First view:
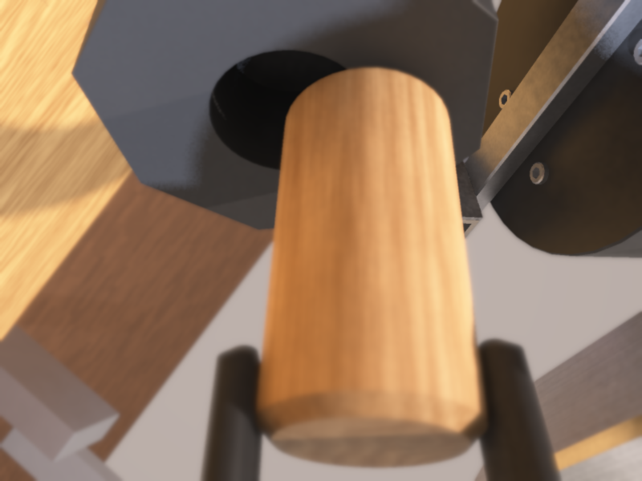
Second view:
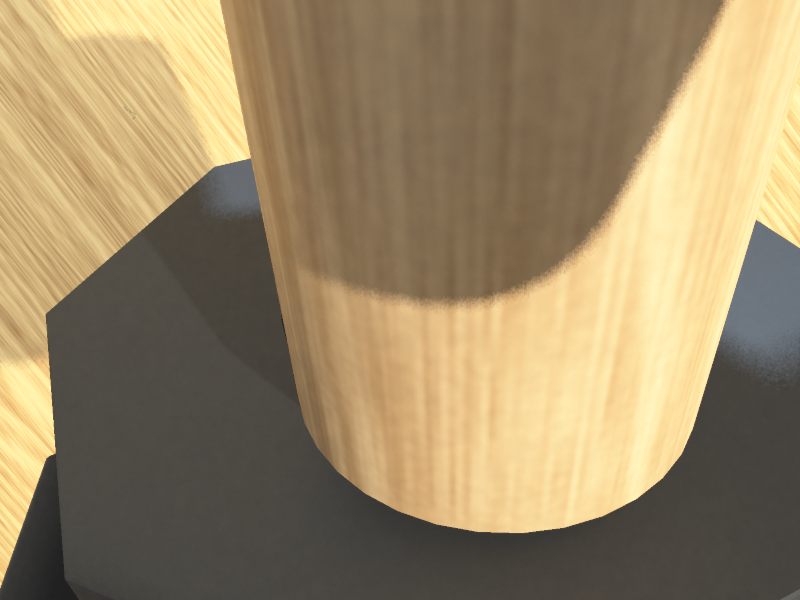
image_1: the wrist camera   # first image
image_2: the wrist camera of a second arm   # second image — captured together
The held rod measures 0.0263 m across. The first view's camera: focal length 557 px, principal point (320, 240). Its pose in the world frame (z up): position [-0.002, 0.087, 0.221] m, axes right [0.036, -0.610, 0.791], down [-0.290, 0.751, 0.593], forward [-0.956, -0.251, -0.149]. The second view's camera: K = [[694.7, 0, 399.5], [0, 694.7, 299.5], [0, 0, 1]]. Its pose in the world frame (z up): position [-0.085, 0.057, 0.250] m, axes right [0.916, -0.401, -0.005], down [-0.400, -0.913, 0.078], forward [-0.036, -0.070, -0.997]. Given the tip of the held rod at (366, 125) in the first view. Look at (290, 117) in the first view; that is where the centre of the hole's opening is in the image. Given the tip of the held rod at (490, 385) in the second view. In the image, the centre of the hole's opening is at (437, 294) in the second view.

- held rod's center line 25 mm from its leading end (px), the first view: (367, 253)
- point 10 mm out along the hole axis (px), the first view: (289, 162)
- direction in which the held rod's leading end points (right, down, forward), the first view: [0.04, -0.83, 0.56]
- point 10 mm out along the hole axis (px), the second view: (437, 193)
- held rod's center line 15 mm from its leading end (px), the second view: (497, 196)
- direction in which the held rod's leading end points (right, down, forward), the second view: [0.05, 0.79, 0.61]
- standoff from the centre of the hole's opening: 1.7 mm
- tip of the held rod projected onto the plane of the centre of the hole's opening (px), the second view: (488, 401)
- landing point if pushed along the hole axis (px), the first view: (365, 118)
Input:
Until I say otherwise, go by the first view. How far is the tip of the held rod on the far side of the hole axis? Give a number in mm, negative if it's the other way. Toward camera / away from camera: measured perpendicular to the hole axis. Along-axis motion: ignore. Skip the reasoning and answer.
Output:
0.7
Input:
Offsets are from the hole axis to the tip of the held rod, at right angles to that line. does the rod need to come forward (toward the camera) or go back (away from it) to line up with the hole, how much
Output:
forward, 0.7 mm
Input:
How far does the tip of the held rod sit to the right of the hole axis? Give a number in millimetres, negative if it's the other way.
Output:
12.4
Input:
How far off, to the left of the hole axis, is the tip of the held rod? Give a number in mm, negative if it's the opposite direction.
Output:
-12.4
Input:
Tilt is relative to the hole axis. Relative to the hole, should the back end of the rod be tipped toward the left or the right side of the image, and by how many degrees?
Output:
Toward the right side, 3 degrees
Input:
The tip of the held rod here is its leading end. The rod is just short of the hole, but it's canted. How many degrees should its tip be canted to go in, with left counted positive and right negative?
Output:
+3°
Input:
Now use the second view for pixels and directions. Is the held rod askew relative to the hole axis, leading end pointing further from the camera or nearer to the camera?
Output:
nearer
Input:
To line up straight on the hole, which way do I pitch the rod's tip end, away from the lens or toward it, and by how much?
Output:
Away from the lens, 3°
